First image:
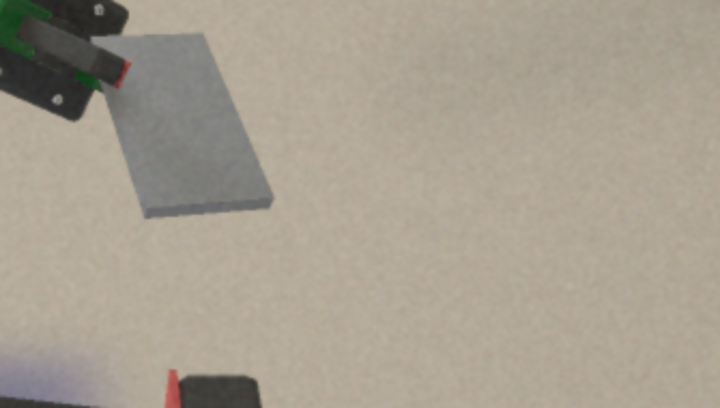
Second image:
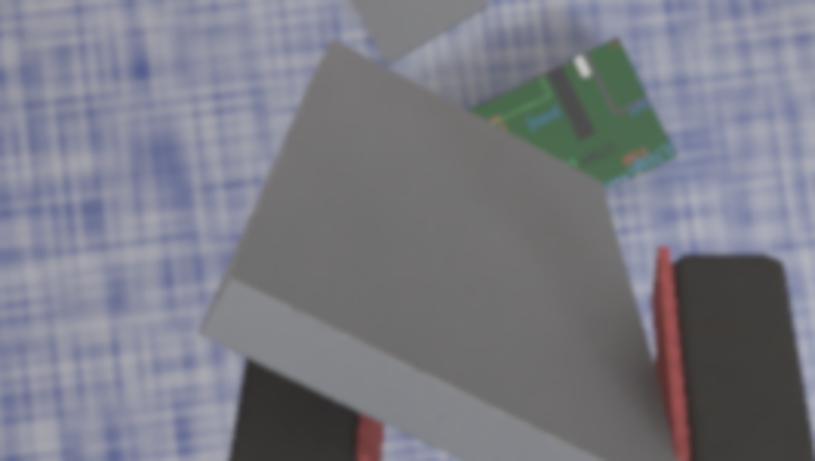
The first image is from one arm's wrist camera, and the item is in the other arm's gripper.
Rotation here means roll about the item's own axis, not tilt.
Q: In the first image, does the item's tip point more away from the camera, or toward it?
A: toward
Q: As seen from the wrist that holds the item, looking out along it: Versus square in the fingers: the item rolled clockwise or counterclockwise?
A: clockwise
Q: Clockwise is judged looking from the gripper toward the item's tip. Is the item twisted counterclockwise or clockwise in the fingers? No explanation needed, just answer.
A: clockwise
